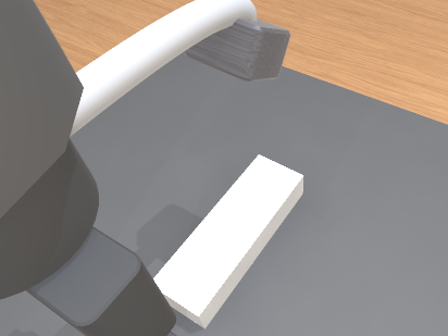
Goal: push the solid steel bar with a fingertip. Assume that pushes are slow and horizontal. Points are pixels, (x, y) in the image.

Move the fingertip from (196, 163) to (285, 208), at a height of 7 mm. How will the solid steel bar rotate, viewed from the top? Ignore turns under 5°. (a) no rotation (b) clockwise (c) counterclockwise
b
